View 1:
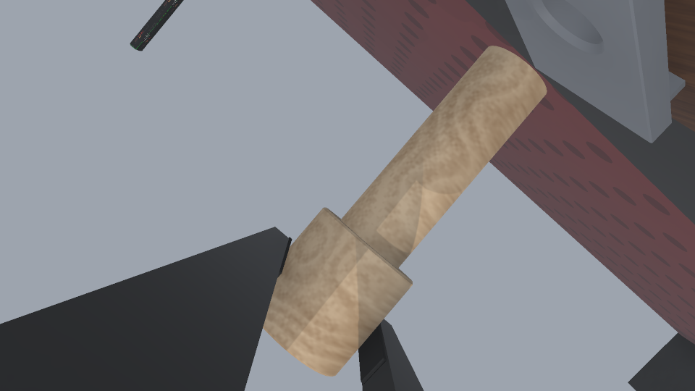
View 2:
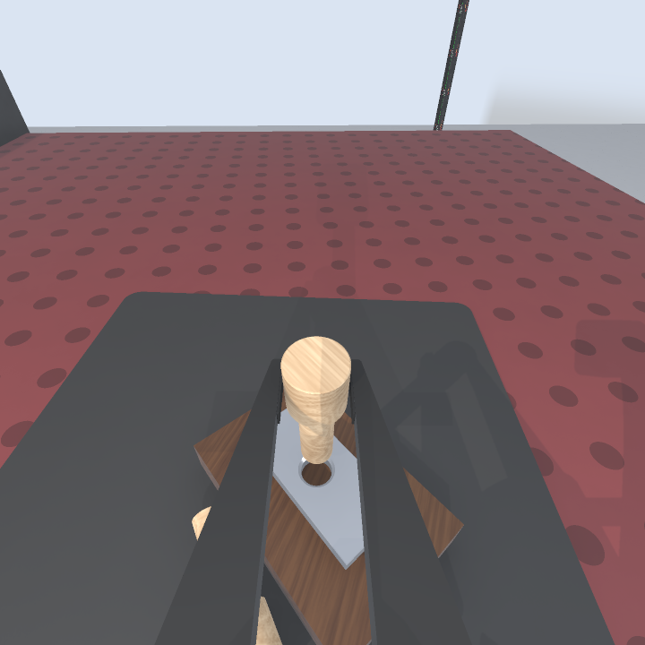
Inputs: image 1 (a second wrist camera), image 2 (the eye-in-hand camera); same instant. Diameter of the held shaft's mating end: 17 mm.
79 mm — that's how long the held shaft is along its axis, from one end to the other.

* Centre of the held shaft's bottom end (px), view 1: (515, 71)
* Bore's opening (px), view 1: (566, 22)
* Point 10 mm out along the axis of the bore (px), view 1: (534, 57)
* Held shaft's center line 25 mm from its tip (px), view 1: (444, 155)
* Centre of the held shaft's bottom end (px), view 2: (316, 448)
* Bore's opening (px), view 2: (316, 469)
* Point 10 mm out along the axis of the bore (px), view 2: (316, 459)
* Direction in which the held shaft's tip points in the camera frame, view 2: [-0.01, 0.67, 0.75]
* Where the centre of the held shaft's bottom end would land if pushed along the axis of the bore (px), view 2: (316, 461)
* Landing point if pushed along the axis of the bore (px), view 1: (558, 24)

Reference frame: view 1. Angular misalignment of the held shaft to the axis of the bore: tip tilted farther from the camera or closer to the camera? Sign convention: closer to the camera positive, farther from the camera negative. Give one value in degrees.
-7

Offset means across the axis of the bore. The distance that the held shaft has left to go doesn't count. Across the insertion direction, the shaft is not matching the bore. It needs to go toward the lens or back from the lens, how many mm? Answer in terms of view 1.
Toward the lens, 4.5 mm.

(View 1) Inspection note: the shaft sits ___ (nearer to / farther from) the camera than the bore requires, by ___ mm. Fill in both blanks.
Farther from, 4.5 mm

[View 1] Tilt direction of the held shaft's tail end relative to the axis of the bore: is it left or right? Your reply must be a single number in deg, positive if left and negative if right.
-2

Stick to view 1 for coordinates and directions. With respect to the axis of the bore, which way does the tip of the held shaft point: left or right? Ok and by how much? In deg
2° left
